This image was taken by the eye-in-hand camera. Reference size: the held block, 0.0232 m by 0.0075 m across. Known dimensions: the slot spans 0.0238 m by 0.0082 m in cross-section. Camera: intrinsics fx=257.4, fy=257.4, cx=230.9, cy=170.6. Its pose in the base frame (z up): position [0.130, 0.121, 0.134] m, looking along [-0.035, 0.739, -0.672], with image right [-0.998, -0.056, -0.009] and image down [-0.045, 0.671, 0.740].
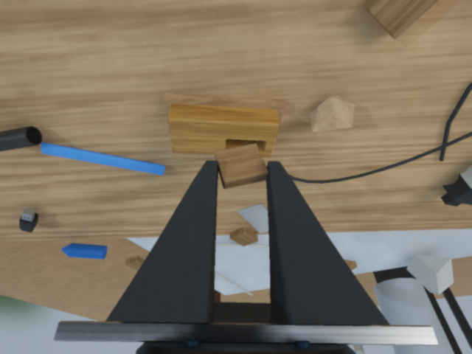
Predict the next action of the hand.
Tilt the held block's tail end 15° left and 7° towards the camera, pivoting on its leading end. Roll it 3° clockwise, as seen from its tail end. Shift the held block 0.006 m right and 0.007 m away from the camera. Then slide it straight in.

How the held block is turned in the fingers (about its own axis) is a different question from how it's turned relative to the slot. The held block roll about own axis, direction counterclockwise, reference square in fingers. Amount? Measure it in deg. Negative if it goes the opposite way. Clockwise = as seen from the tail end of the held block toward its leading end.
-1

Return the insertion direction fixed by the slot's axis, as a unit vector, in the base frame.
[0.00, 0.00, -1.00]

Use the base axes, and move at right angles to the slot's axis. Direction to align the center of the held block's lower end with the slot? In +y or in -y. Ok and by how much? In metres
0.006 m +y

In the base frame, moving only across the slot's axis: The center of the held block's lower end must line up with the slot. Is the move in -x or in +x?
-x
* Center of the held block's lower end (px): [235, 150]
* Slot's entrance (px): [245, 145]
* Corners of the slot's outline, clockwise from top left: [225, 138], [266, 140], [264, 151], [225, 149]
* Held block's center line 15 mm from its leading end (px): [243, 172]
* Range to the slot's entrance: 15.4 cm
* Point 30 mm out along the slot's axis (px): [247, 184]
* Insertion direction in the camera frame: [0.01, -0.74, 0.67]
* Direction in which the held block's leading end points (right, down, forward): [-0.26, -0.79, 0.56]
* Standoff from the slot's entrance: 0.012 m
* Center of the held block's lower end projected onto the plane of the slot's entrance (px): [235, 136]
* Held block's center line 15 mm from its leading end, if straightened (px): [235, 171]
